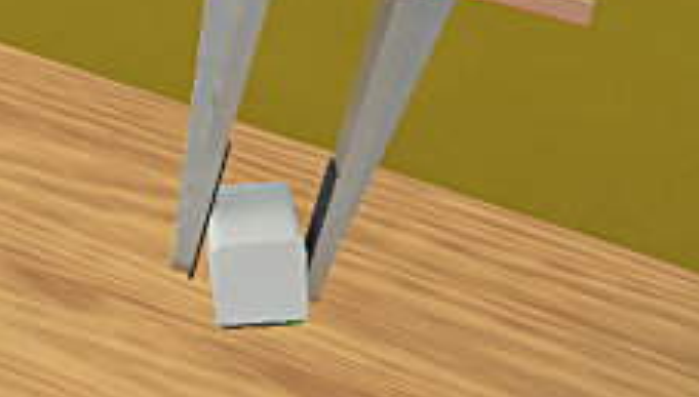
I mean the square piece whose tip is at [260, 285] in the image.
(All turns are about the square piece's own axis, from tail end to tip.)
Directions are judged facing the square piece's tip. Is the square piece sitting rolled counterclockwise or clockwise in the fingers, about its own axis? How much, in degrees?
18° counterclockwise
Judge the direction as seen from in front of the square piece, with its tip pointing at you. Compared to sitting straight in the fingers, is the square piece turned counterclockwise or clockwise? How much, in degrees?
18° counterclockwise
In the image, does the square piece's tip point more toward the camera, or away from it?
Toward
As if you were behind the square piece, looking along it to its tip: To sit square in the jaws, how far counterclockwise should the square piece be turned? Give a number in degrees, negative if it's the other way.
+18
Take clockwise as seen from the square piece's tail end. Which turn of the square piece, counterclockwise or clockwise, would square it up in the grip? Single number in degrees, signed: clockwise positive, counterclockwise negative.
-18
